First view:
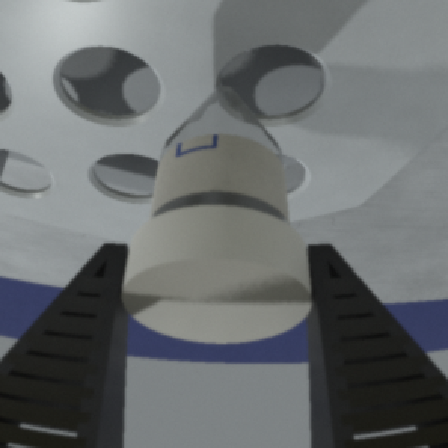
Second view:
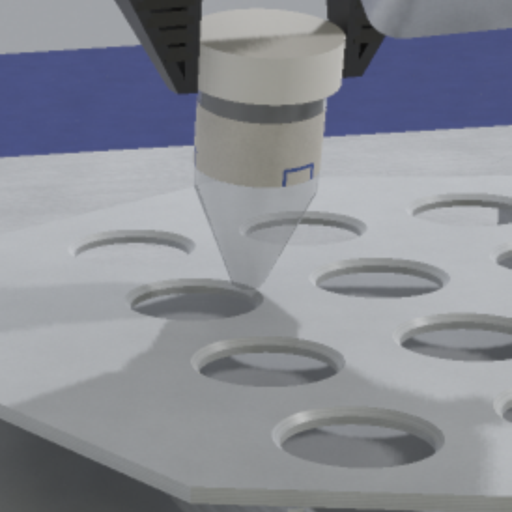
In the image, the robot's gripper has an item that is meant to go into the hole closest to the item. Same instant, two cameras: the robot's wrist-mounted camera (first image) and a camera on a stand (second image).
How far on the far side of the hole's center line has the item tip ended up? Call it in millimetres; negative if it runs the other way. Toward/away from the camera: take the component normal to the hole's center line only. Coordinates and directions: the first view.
0.0
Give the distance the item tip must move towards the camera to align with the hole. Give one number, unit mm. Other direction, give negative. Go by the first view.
0.0
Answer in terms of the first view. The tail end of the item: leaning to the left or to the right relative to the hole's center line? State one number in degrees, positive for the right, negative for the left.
-1
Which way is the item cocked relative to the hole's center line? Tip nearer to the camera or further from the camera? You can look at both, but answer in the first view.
further
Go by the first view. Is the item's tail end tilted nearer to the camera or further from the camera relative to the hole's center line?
nearer
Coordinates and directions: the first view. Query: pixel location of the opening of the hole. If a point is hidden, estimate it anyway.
(273, 89)
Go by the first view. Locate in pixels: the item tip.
(224, 96)
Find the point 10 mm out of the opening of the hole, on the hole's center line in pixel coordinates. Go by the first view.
(276, 116)
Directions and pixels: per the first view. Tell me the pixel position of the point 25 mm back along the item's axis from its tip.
(221, 162)
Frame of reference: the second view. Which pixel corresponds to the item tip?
(247, 283)
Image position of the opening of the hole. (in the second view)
(193, 298)
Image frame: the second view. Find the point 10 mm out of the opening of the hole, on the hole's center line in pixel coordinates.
(192, 258)
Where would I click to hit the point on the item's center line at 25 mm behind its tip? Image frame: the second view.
(254, 186)
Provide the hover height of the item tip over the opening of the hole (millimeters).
2.0
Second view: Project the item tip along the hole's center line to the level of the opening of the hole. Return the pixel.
(247, 291)
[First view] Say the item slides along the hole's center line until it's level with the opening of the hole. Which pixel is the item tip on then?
(224, 91)
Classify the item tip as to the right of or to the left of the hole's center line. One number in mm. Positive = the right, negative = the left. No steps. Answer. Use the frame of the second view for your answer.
12.5
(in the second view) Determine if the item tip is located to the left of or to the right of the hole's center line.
right
